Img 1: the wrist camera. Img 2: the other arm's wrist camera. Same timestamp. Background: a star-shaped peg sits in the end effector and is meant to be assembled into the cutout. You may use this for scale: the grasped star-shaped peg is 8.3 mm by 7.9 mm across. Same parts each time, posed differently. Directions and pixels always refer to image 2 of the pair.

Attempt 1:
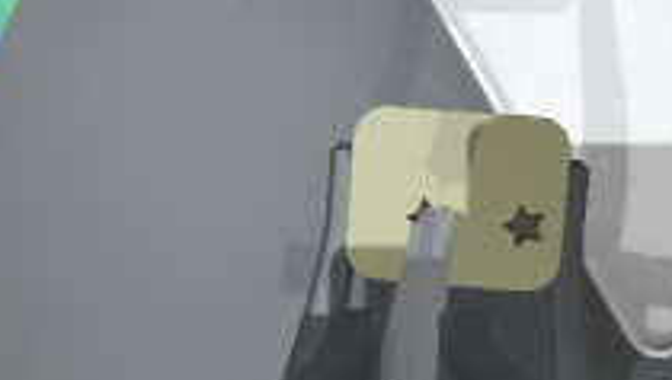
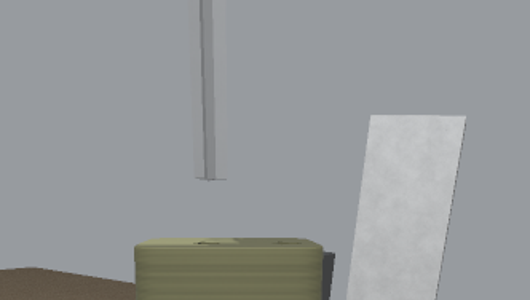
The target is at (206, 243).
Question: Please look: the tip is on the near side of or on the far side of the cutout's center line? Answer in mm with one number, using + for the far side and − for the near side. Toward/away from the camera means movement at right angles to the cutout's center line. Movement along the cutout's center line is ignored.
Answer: 0.5

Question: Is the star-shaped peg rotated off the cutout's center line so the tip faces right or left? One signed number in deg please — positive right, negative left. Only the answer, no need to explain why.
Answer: 1

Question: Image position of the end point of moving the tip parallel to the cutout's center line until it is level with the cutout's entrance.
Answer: (212, 243)

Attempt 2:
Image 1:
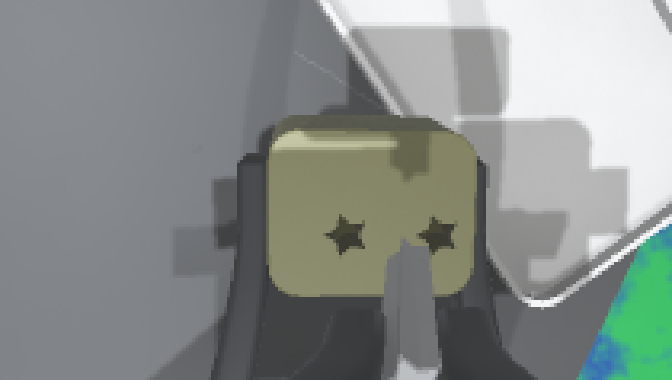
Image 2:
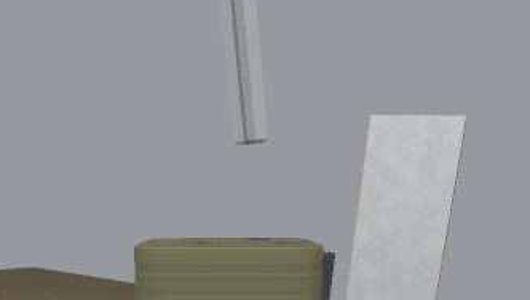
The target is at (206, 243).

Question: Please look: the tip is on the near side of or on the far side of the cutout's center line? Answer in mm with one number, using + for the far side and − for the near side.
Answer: 0.0

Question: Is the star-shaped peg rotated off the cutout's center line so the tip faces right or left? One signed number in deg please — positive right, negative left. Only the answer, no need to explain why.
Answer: 6

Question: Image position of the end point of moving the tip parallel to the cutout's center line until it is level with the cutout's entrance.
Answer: (251, 243)
